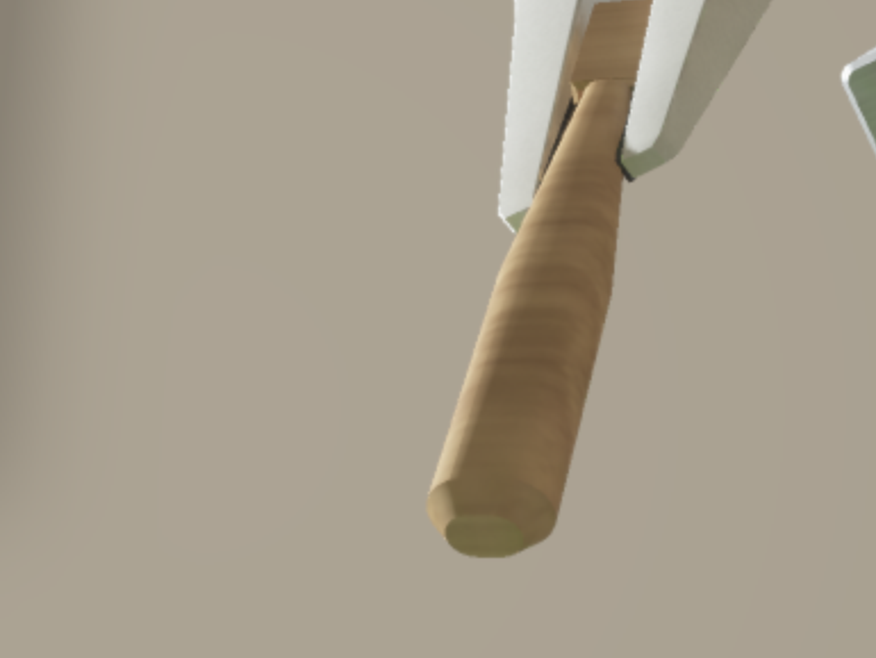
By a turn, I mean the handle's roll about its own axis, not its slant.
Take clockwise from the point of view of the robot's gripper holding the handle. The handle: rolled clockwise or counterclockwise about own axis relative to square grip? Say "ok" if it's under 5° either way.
Counterclockwise
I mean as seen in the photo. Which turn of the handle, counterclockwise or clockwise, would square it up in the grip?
Counterclockwise
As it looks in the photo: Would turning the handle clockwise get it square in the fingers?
No
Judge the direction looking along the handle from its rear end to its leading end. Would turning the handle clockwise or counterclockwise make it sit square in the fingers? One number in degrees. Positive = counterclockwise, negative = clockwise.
-26
